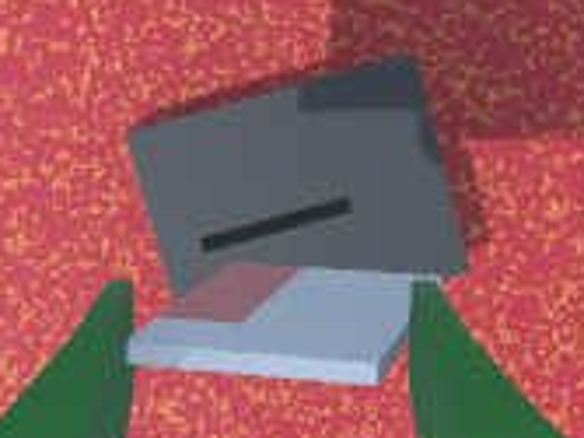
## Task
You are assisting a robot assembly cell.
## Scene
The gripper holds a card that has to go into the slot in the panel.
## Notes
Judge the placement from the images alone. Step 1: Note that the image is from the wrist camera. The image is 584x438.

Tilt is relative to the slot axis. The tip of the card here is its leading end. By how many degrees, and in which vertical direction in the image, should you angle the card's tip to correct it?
7.3° down
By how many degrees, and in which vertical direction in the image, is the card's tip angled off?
7.3° up
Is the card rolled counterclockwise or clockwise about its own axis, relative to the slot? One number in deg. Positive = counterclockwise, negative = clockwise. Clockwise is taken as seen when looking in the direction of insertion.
-15.9
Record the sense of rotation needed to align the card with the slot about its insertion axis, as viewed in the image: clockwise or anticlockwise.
anticlockwise
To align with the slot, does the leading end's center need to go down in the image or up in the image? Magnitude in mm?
down, 0.3 mm
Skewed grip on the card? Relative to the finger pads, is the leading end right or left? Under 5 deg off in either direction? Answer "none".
right
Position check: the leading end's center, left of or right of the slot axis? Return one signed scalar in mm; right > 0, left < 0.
+1.4
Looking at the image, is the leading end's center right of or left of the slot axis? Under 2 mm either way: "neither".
neither
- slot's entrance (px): (276, 224)
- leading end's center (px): (334, 278)
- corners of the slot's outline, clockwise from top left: (199, 238), (348, 196), (352, 211), (204, 253)
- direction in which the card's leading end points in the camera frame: [0.28, -0.25, 0.92]
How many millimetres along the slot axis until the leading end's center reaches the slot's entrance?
Unclear when looking along the axis: probably 64 to 89 mm. A side view would help.
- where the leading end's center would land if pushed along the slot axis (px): (285, 222)
